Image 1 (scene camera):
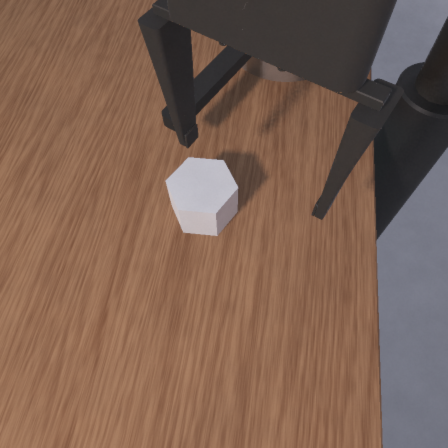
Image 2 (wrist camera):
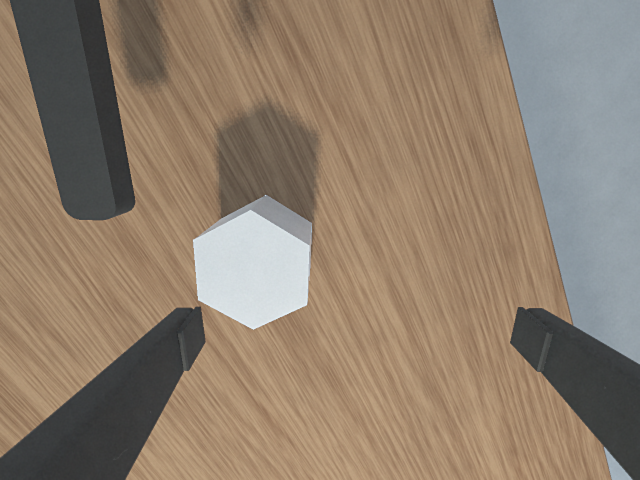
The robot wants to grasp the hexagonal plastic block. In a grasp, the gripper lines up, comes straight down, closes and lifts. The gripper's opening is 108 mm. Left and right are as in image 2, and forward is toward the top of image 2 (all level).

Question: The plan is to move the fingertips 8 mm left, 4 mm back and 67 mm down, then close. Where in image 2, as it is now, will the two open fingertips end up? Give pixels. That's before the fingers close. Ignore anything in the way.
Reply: (233, 261) and (425, 262)

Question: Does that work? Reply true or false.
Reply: false
